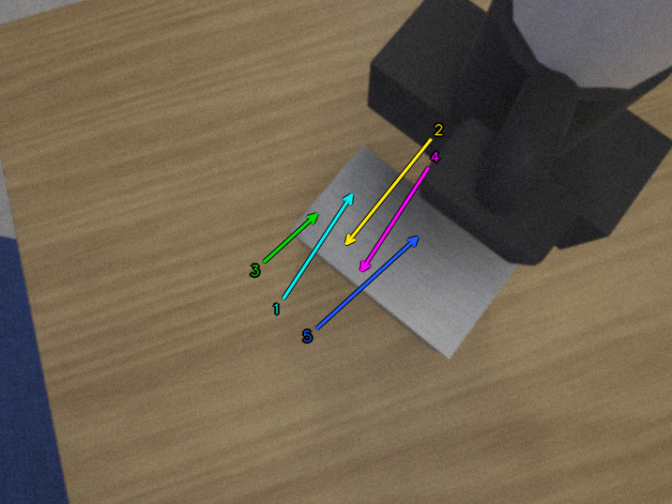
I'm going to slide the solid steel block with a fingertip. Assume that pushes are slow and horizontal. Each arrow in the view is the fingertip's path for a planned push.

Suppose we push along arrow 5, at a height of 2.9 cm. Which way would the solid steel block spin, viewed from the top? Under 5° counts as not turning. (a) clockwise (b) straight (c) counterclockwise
b
